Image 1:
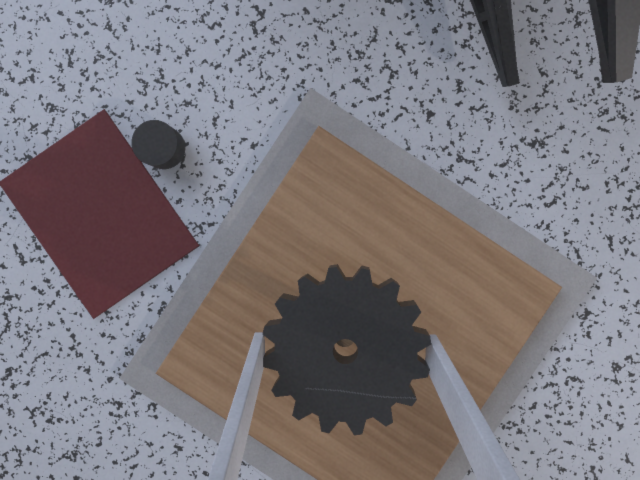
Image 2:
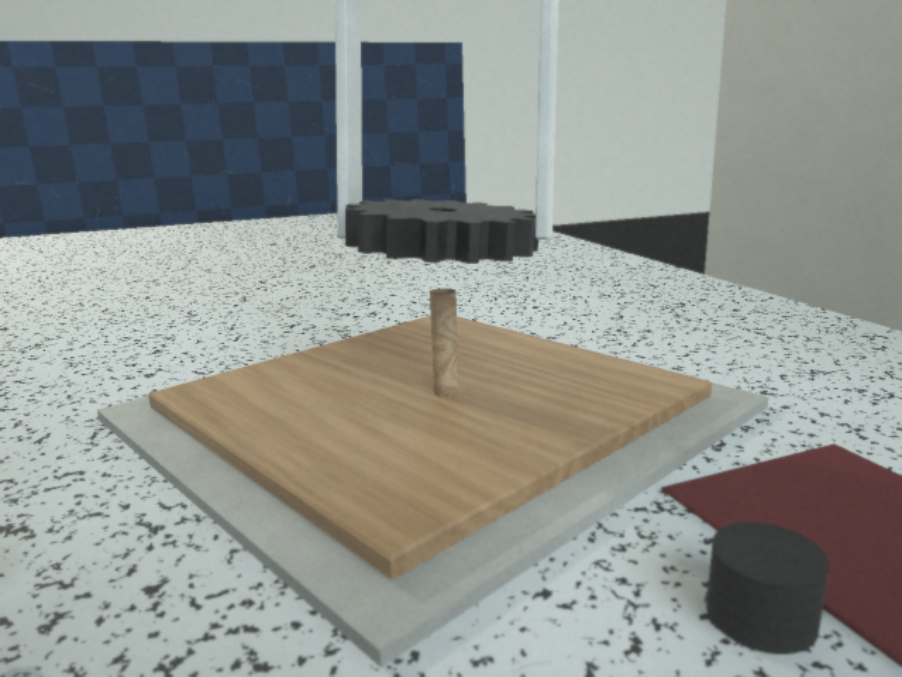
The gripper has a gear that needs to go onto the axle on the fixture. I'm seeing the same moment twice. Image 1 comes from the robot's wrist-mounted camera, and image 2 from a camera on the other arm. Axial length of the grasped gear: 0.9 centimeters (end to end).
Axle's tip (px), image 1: (344, 336)
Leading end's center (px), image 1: (346, 344)
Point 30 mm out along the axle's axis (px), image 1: (349, 357)
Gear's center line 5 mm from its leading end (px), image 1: (345, 348)
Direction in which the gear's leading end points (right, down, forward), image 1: [0.07, -0.04, 1.00]
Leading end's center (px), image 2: (441, 245)
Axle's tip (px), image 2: (442, 291)
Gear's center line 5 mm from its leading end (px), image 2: (442, 226)
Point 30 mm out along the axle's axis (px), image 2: (438, 177)
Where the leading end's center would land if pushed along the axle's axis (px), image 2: (443, 291)
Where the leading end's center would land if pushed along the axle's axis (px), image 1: (344, 336)

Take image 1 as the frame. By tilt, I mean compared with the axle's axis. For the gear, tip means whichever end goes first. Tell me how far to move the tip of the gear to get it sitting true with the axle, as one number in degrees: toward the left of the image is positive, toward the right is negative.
4°

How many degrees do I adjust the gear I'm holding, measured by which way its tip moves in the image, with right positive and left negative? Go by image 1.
-4°

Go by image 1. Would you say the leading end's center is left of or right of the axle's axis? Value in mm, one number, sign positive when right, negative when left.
-0.1

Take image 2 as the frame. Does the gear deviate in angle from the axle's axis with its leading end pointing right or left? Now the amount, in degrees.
Left, 4°

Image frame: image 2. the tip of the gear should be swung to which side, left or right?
right
